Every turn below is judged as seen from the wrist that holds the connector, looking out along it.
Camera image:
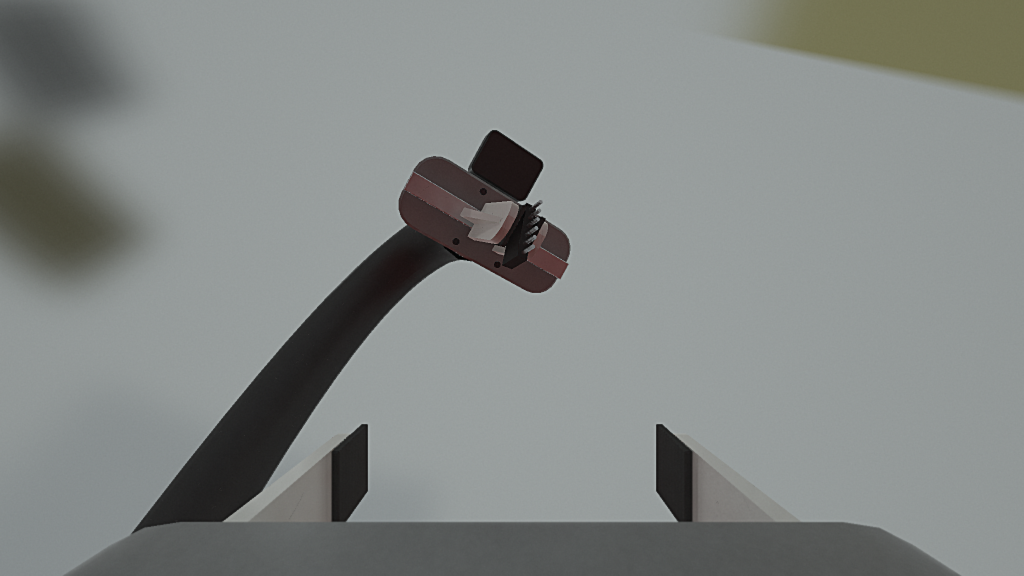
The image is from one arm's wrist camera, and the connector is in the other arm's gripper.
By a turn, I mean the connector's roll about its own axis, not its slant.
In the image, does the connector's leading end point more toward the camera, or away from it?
Toward
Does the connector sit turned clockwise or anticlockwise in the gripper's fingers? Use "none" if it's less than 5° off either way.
Clockwise
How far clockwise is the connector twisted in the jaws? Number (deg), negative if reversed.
10
